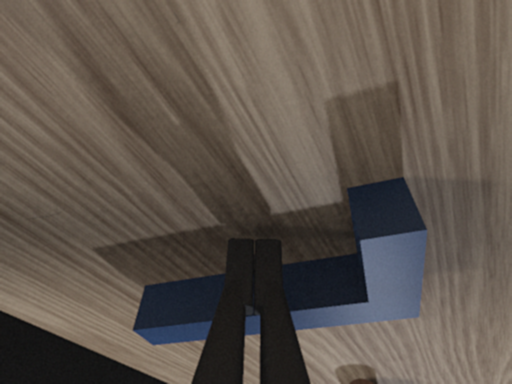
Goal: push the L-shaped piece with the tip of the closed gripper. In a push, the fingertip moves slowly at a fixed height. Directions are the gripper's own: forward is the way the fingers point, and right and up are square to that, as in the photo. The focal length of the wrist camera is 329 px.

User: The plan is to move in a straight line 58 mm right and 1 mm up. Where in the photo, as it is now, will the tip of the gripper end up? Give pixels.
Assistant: (406, 247)

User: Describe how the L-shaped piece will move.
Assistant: It slides, and turns clockwise by about 15° (seen from above).

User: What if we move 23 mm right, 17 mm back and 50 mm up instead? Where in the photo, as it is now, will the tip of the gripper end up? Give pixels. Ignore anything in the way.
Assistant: (355, 201)

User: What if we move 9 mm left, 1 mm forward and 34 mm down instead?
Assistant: (233, 280)

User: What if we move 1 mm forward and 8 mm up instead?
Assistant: (255, 231)

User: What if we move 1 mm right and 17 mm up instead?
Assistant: (258, 219)

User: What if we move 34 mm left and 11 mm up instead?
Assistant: (159, 226)

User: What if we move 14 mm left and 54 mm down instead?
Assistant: (225, 298)
